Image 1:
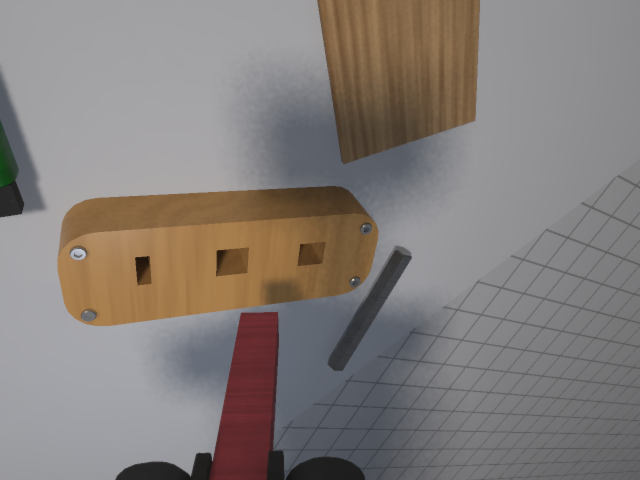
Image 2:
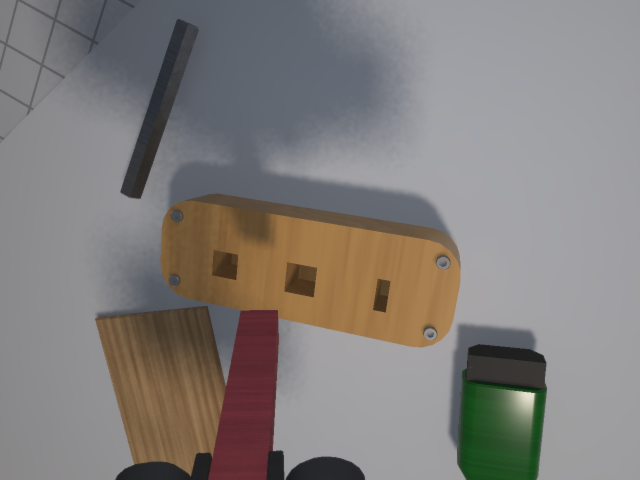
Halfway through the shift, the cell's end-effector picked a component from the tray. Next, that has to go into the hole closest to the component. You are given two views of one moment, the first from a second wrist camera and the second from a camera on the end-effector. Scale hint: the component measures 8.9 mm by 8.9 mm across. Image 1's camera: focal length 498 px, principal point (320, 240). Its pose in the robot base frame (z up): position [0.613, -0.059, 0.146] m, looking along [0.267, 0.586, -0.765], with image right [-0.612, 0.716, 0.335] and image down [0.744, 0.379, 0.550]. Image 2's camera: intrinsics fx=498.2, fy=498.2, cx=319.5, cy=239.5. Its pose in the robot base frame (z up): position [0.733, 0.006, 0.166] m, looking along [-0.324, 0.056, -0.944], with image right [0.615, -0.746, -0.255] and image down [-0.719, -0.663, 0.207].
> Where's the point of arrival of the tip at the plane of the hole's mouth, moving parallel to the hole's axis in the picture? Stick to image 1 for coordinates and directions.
(234, 254)
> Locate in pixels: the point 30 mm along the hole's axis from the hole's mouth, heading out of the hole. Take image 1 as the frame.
(256, 332)
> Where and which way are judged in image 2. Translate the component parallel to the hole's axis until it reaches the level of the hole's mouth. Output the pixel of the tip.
(298, 287)
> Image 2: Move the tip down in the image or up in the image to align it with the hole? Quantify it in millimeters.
2.5 mm up
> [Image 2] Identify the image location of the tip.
(260, 325)
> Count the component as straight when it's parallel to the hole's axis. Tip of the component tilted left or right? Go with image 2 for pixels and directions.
Left
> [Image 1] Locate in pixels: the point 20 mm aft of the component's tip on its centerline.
(253, 382)
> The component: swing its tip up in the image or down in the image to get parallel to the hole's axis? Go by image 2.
Down
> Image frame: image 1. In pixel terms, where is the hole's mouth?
(232, 262)
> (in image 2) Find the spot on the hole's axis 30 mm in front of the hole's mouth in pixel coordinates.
(264, 314)
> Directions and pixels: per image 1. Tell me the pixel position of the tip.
(260, 327)
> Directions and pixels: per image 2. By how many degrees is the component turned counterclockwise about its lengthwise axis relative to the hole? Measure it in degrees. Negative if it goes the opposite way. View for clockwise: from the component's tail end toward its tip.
+5
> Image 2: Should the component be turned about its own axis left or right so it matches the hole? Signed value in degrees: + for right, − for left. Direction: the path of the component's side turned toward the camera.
+5
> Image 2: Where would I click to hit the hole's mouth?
(300, 279)
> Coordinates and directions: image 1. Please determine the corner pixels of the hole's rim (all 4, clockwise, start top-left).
(216, 250), (248, 247), (247, 273), (216, 276)
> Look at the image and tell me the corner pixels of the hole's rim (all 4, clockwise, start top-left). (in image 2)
(287, 262), (317, 267), (313, 297), (284, 291)
